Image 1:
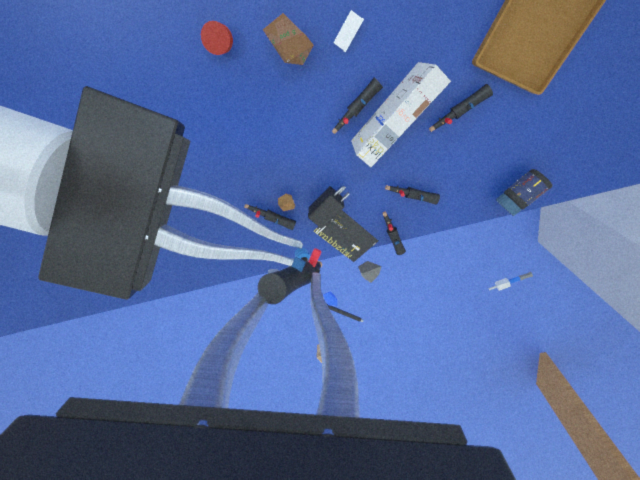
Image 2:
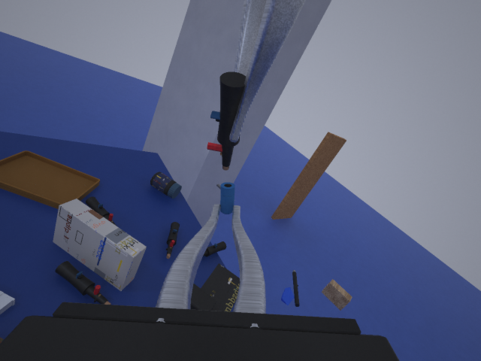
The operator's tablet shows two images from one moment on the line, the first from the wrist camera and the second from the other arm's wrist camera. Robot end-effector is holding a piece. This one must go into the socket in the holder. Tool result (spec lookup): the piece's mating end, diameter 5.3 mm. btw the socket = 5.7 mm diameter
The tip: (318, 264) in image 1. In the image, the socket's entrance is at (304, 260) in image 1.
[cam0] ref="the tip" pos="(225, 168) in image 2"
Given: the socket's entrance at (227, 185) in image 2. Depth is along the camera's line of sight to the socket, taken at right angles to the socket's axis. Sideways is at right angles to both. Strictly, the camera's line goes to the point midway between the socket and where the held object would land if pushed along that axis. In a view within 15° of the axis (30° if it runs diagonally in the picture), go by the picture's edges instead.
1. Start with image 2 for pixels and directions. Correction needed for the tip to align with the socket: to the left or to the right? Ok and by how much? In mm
right, 2 mm

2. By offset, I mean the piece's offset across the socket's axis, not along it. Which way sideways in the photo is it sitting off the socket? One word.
left

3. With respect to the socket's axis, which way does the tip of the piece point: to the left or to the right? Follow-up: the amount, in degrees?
left, 3 deg

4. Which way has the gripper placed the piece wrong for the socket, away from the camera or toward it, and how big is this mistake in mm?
Away from the camera, 9 mm.

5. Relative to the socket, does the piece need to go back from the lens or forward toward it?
Forward toward the lens, 9 mm.

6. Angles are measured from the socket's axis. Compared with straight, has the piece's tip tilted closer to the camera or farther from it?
Farther from the camera.
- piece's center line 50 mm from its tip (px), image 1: (291, 278)
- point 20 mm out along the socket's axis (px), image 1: (307, 267)
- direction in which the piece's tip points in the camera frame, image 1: [0.31, -0.09, 0.95]
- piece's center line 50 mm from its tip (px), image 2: (230, 116)
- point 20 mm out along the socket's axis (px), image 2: (228, 161)
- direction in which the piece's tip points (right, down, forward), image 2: [-0.11, 0.60, 0.79]
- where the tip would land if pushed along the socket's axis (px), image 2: (225, 180)
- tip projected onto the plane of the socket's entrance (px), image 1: (316, 260)
